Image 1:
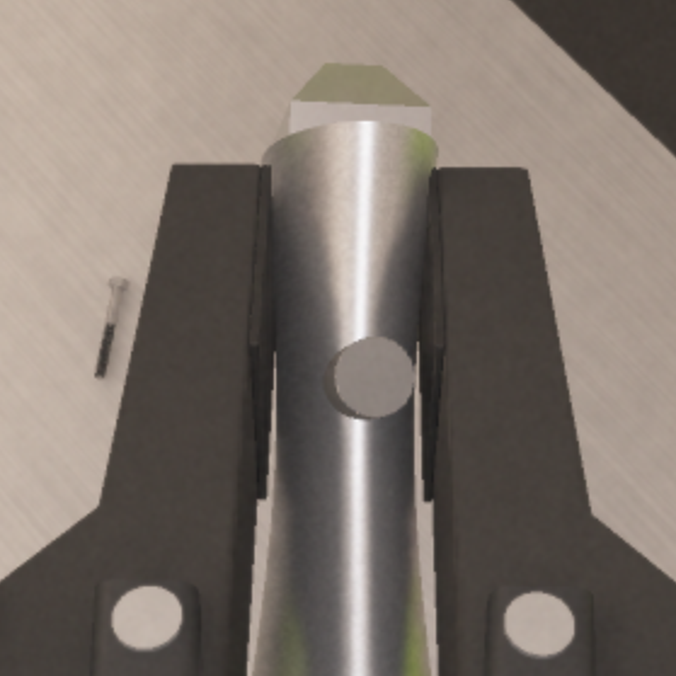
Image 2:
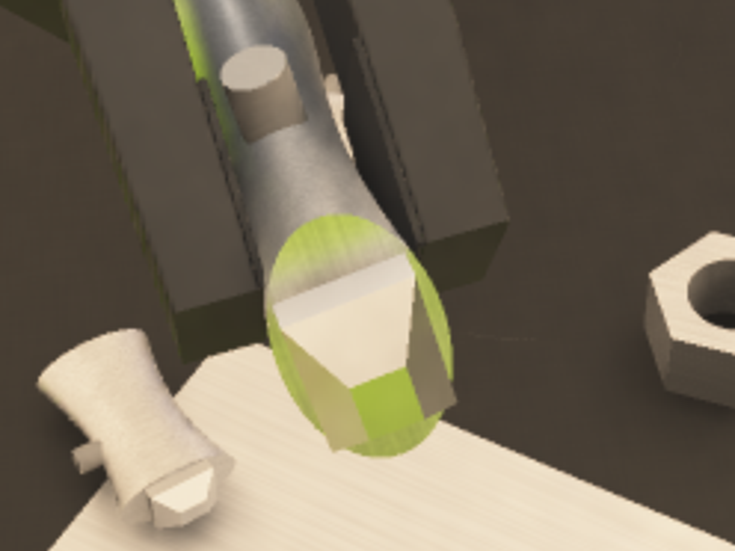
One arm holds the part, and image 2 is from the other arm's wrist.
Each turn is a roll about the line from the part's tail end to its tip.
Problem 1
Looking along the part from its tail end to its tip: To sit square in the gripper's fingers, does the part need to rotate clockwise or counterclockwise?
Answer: Counterclockwise
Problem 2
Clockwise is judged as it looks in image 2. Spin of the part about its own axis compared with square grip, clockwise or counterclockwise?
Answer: Counterclockwise
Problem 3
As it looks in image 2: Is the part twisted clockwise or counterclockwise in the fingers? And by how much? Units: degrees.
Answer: Counterclockwise, 8°
